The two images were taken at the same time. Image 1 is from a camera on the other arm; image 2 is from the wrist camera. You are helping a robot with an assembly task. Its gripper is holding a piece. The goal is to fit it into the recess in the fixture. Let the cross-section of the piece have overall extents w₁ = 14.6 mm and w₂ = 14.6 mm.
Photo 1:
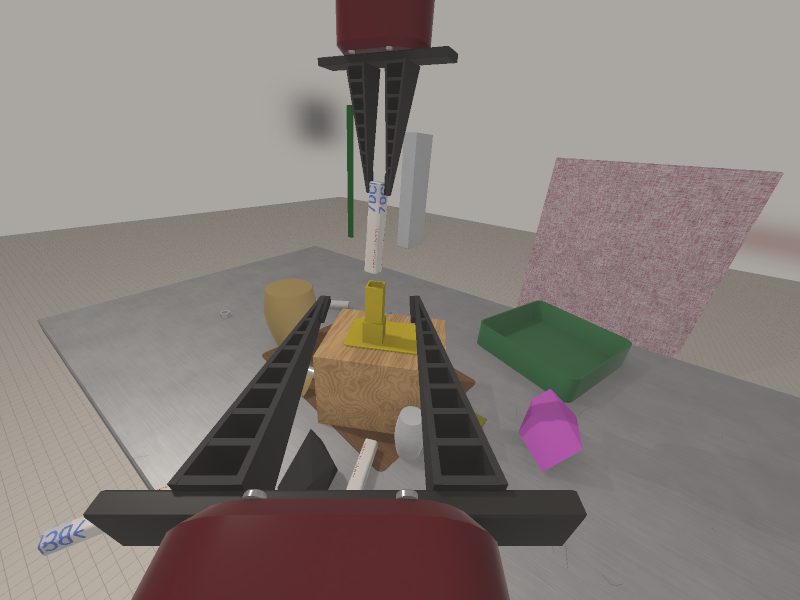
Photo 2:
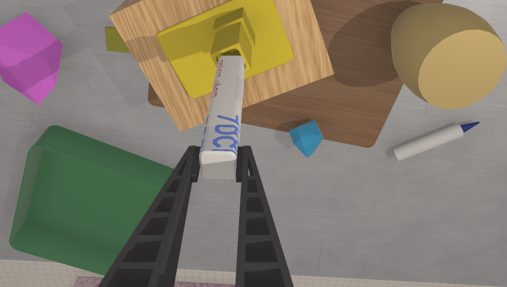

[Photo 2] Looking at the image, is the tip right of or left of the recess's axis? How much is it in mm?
Right, 0.8 mm
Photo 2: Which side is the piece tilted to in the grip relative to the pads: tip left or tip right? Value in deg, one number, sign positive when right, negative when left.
1
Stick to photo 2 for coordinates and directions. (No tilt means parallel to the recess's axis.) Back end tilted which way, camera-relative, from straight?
Away from the camera.
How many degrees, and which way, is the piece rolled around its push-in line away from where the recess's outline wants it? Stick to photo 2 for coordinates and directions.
23° clockwise.
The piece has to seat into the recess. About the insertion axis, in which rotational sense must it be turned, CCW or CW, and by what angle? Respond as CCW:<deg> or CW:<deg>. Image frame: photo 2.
CCW:23
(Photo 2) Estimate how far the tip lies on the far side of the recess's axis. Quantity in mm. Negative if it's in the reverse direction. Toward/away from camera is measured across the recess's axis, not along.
-4.2
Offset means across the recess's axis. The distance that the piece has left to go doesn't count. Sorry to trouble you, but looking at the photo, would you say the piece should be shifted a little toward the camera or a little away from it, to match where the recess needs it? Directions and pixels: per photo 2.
away
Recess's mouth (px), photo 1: (375, 284)
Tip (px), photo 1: (373, 271)
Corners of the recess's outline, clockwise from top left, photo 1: (370, 280), (383, 282), (381, 288), (367, 286)
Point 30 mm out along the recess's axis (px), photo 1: (376, 258)
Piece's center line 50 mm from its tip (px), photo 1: (376, 224)
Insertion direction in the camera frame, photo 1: [-0.06, 0.90, 0.44]
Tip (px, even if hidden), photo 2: (231, 66)
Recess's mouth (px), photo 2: (230, 62)
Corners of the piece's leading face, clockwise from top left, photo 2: (220, 56), (242, 56), (243, 76), (221, 76)
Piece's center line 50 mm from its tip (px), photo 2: (225, 113)
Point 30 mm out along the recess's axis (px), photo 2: (228, 83)
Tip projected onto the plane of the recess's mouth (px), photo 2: (233, 56)
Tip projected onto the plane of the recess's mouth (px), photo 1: (372, 285)
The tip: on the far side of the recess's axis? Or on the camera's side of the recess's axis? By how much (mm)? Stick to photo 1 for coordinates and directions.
Camera's side, 2.6 mm
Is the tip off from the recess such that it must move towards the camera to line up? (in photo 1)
No
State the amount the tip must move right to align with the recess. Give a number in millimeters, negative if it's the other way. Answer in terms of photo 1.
3.5
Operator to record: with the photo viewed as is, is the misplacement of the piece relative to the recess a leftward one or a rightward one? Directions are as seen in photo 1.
Leftward
